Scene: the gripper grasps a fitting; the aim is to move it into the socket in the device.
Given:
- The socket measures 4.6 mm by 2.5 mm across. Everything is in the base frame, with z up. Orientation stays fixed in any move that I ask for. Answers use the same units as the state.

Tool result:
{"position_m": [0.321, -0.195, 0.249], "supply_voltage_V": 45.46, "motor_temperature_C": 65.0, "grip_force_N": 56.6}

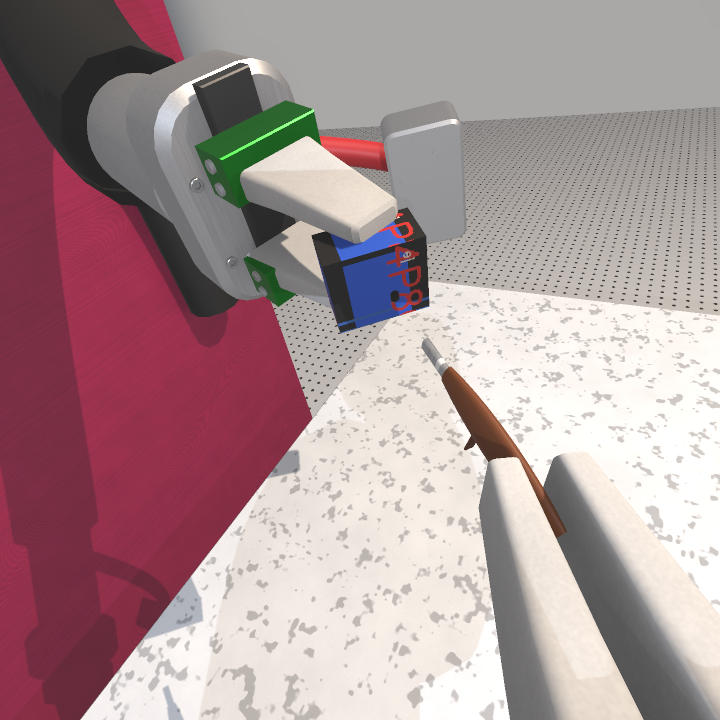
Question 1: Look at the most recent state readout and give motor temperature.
65.0 C

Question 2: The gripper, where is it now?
[0.321, -0.195, 0.249]
